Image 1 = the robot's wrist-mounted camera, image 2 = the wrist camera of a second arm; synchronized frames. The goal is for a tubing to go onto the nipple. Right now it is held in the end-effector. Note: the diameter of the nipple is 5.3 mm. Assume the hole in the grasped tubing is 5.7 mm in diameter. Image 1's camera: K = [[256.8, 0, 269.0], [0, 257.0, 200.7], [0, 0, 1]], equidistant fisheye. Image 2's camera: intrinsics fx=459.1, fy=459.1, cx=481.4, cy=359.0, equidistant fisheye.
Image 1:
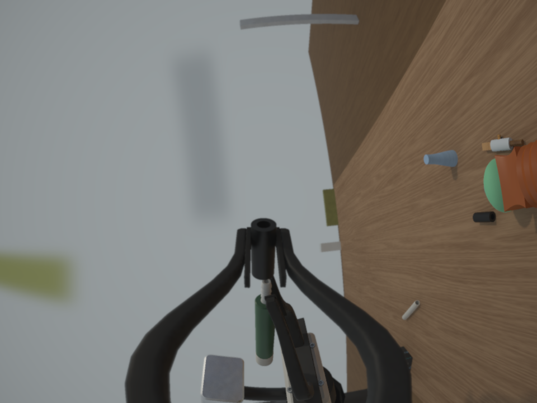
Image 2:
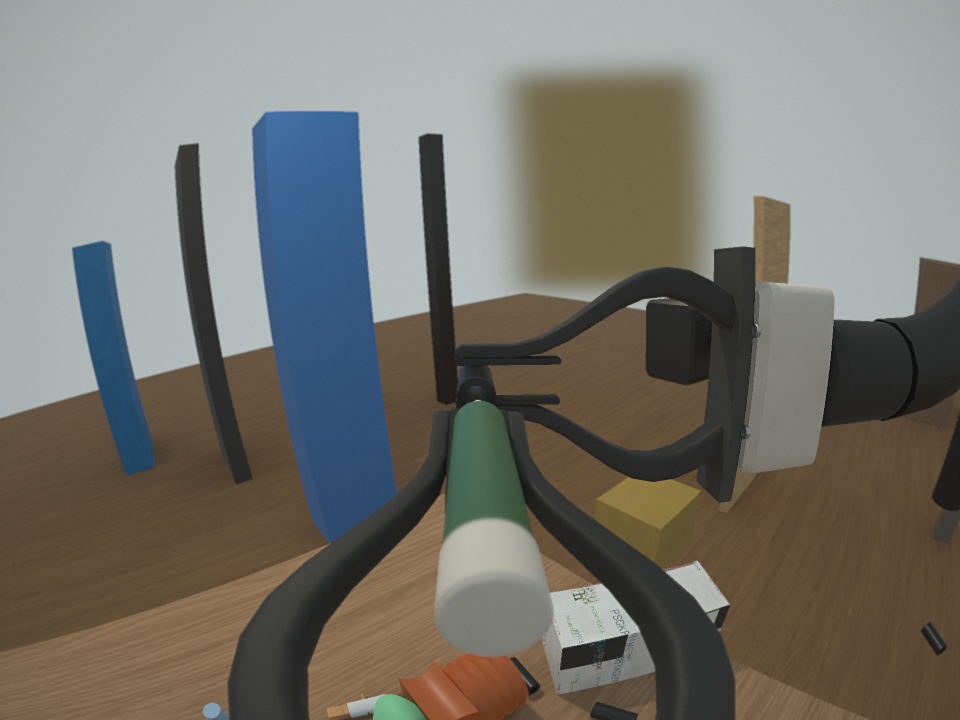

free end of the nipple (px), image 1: (266, 281)
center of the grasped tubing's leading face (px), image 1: (262, 272)
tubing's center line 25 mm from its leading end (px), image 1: (263, 227)
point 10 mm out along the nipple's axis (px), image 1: (266, 265)
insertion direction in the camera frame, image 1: [-0.03, 0.90, 0.44]
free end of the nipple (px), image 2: (477, 407)
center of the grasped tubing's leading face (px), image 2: (476, 396)
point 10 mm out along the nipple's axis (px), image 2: (477, 398)
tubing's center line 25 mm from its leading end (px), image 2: (475, 376)
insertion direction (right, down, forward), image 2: [0.03, 0.17, -0.99]
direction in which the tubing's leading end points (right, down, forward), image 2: [0.03, 0.17, -0.99]
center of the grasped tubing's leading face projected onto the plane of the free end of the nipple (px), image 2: (476, 401)
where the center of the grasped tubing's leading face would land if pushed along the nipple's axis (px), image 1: (262, 281)

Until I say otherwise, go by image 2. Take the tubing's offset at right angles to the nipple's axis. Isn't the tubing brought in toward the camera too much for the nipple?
Yes

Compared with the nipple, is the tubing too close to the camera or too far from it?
Too close
